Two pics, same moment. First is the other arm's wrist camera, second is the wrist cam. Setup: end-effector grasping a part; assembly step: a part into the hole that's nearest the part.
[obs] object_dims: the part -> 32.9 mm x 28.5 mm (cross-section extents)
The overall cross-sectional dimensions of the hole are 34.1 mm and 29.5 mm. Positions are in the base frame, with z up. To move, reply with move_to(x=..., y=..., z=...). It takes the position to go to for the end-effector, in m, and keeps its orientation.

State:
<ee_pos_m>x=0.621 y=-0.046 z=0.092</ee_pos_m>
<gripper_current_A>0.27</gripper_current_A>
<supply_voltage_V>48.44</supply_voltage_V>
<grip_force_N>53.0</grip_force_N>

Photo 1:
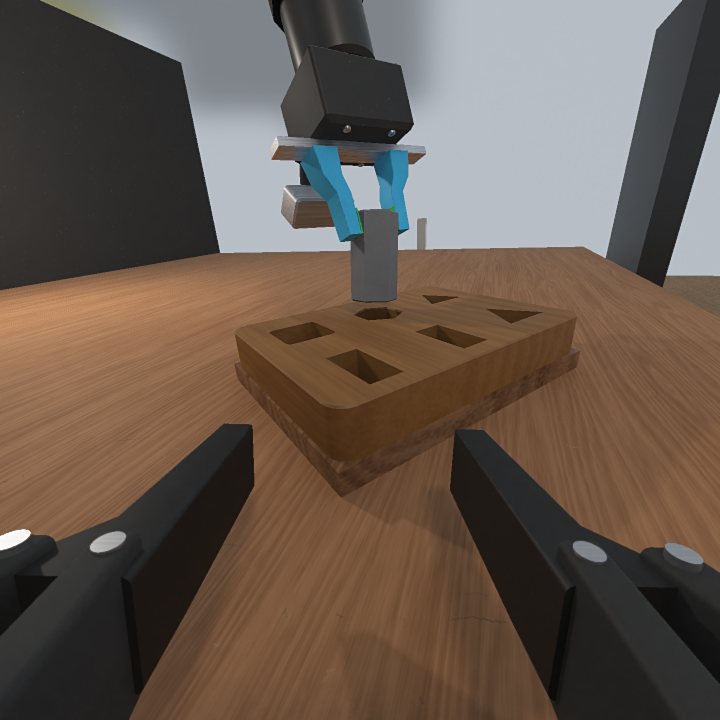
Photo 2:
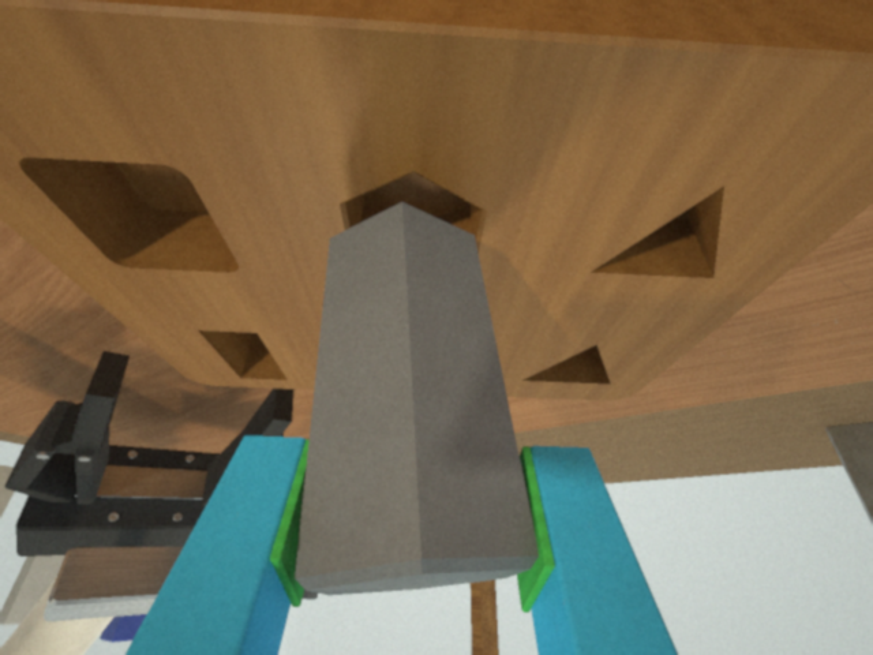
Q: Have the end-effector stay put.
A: move_to(x=0.621, y=-0.046, z=0.092)
